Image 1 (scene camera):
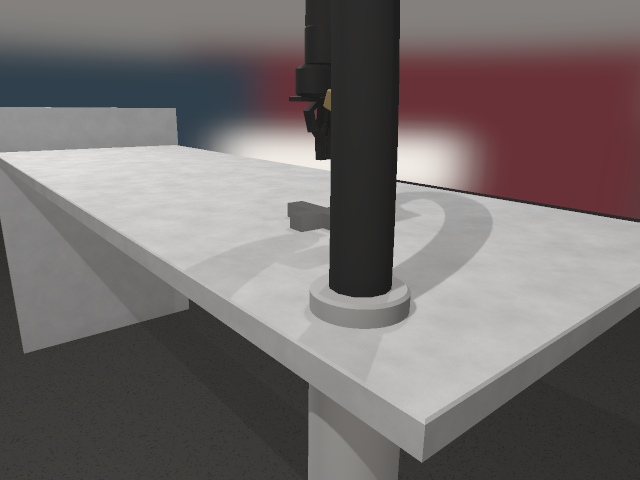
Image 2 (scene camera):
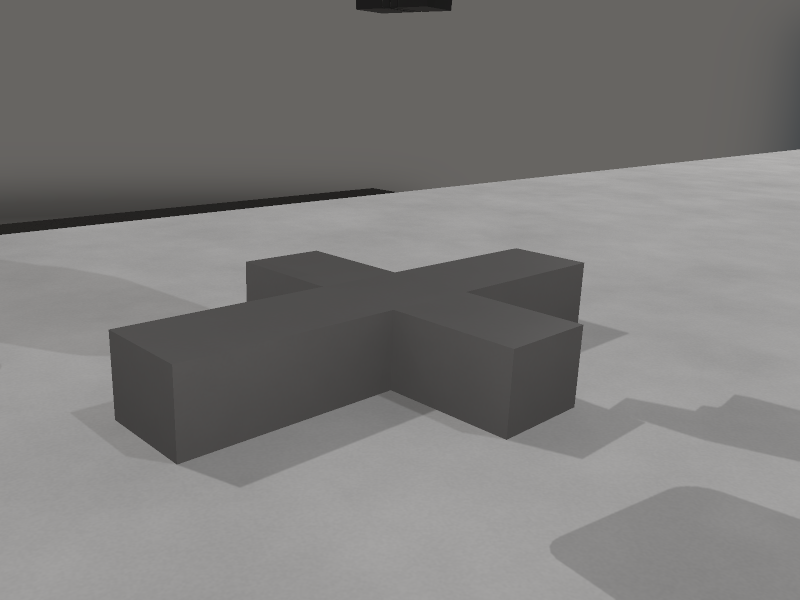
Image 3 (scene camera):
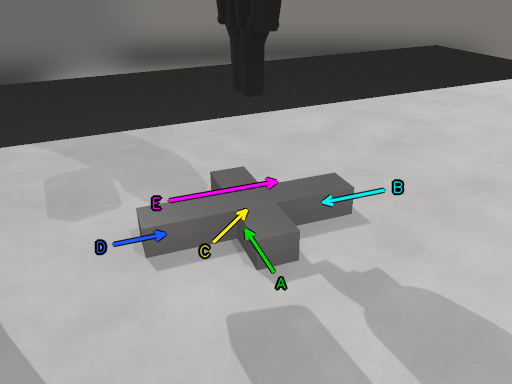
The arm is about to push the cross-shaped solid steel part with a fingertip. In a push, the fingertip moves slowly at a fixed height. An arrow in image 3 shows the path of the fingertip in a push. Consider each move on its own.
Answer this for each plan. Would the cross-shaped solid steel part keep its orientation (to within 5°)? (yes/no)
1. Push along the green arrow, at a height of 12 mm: no
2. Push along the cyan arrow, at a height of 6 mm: yes
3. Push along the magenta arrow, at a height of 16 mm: no
